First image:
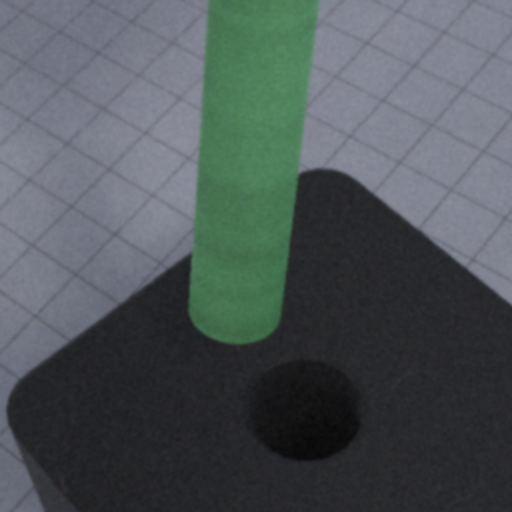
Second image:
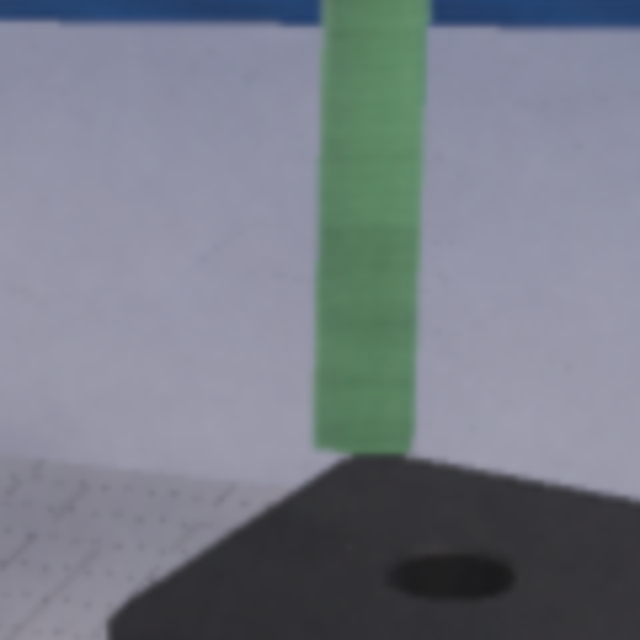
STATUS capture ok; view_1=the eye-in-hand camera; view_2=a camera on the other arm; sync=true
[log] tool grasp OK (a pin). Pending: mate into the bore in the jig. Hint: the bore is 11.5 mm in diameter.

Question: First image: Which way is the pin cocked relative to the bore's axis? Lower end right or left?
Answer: left
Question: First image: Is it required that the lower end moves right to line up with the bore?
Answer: yes
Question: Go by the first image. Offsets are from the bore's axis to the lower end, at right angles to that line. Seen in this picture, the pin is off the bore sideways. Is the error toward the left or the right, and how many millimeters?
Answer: Toward the left, 6 mm
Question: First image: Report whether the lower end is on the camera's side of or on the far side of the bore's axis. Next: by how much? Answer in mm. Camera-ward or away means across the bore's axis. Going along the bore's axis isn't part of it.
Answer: 5 mm to the far side
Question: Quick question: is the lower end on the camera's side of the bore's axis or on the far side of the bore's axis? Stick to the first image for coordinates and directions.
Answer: far side
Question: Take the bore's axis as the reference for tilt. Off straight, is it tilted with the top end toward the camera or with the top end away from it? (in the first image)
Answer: Top away
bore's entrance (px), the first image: [304, 406]
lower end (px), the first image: [234, 310]
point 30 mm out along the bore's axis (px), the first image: [302, 239]
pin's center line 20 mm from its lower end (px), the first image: [249, 151]
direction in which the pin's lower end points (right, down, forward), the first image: [0.00, 0.78, 0.62]
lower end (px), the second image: [362, 448]
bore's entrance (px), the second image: [452, 572]
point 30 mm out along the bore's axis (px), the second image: [458, 241]
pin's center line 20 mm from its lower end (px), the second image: [369, 215]
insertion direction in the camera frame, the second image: [0.01, 0.89, 0.46]
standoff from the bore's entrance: 11 mm
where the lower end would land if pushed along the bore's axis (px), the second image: [362, 561]
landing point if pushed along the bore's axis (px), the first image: [239, 363]
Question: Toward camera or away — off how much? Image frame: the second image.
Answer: 2 mm away from the camera.
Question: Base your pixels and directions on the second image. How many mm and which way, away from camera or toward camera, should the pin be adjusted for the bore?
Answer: 2 mm toward the camera.
